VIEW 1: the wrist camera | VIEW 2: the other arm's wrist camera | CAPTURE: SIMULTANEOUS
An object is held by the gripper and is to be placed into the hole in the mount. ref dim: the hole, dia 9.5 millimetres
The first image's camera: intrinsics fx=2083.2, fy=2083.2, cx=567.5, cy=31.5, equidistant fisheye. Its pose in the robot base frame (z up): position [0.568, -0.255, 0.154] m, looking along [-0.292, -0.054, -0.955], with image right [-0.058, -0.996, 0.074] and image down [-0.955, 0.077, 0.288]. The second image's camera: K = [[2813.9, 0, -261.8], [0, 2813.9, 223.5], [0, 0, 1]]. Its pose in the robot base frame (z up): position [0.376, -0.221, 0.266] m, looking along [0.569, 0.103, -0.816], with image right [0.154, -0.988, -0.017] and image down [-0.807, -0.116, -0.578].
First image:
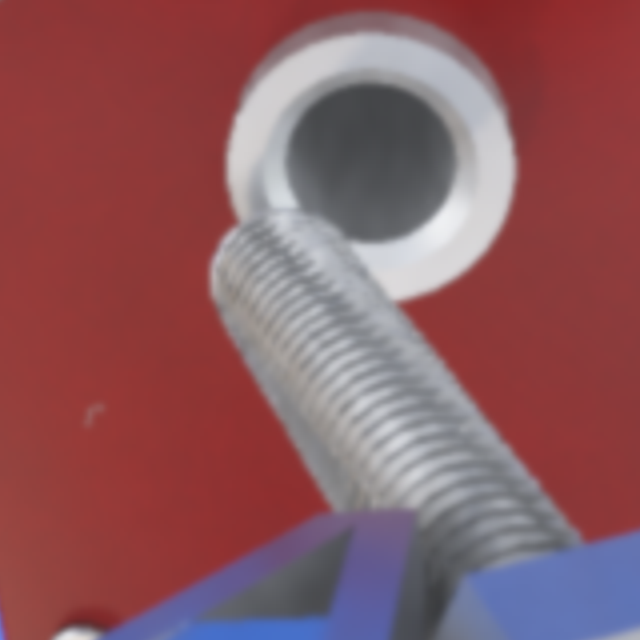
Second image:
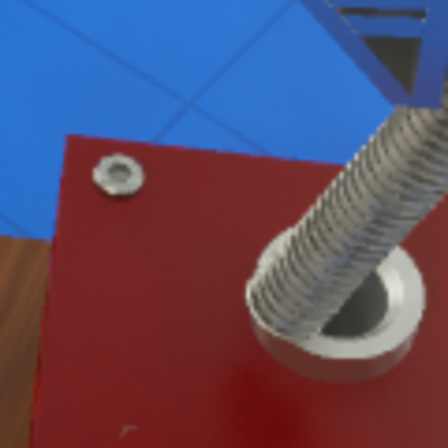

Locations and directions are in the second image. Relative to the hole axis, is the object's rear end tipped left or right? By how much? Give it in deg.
17° right
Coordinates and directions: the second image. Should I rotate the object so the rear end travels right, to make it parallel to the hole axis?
No
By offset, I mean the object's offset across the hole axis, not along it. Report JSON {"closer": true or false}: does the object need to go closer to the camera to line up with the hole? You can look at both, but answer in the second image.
{"closer": false}
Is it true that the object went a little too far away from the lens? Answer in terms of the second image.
No
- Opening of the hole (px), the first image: [370, 171]
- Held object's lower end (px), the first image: [279, 272]
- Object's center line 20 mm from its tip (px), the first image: [386, 430]
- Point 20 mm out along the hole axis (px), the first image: [364, 325]
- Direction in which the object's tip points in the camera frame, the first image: [-0.37, -0.26, 0.89]
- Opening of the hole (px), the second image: [339, 288]
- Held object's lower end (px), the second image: [283, 306]
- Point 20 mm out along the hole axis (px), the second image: [375, 160]
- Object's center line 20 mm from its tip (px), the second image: [384, 192]
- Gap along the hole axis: 2.6 mm
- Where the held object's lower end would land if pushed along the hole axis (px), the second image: [279, 321]
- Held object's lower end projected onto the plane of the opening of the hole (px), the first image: [281, 254]
